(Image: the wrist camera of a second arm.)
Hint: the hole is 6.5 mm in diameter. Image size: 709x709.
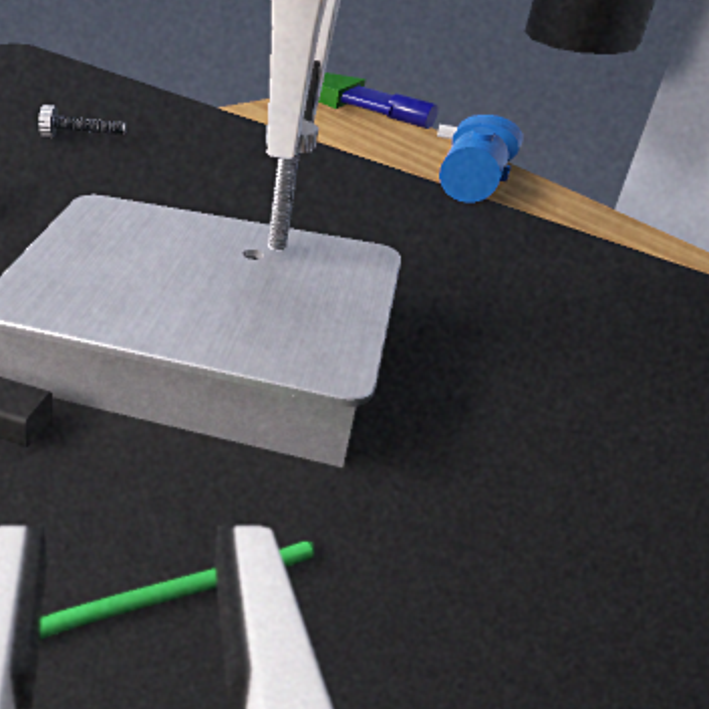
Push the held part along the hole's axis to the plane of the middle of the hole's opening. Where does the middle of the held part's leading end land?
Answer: (276,252)
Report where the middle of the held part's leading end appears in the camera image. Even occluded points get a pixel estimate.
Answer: (277,246)
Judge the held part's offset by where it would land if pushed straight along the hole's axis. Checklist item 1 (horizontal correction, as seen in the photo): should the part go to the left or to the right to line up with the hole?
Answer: Left
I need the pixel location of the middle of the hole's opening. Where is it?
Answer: (253,254)
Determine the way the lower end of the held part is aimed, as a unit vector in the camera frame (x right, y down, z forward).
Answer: [-0.03, 0.82, 0.57]
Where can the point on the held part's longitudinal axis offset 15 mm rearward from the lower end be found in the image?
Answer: (283,201)
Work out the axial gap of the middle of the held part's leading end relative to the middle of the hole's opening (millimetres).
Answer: 2 mm
